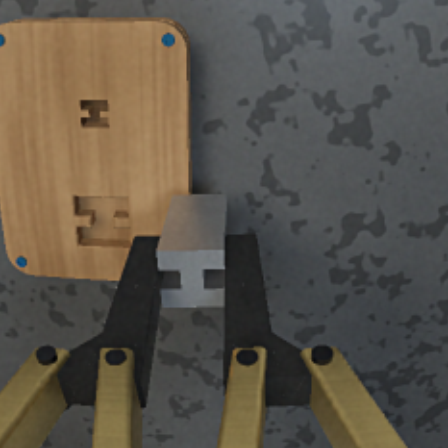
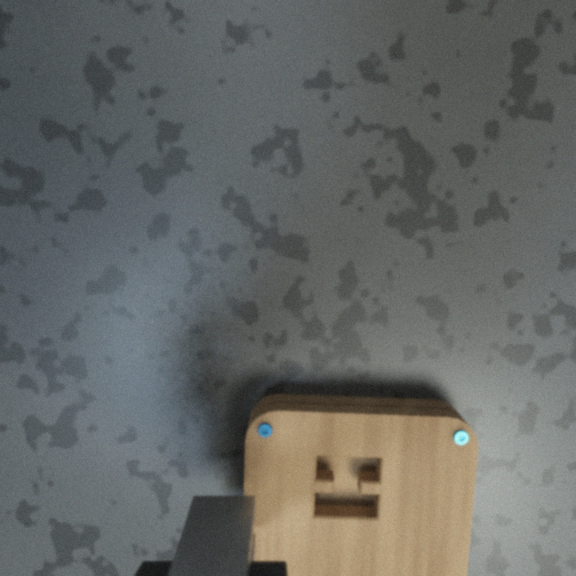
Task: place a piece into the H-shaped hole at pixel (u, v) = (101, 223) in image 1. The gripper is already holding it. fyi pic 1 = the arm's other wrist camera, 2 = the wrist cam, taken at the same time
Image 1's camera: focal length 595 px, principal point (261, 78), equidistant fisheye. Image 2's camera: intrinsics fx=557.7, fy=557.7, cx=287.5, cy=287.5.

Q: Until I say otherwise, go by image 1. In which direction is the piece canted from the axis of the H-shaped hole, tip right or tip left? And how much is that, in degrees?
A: 0°
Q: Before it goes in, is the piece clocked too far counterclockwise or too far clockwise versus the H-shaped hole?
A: counterclockwise
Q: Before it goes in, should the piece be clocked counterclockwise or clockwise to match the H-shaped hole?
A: clockwise
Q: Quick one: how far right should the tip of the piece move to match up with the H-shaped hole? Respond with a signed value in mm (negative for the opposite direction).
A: -29.9
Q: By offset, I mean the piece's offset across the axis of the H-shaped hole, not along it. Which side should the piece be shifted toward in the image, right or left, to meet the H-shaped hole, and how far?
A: Left, 29.9 mm
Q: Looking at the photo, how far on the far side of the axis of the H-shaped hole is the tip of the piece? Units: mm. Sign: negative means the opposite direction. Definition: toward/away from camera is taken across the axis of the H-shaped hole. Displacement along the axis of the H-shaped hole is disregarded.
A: -17.4
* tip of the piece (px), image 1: (200, 219)
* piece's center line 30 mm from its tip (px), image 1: (194, 264)
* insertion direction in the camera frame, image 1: [-0.04, -0.19, 0.98]
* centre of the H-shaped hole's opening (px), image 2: (347, 487)
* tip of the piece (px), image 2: (225, 523)
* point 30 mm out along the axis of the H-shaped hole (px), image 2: (360, 551)
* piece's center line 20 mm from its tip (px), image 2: (215, 572)
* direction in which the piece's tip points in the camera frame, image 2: [0.00, -0.16, 0.99]
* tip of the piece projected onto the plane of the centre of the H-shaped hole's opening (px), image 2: (228, 505)
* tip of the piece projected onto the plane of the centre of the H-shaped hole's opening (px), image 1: (202, 207)
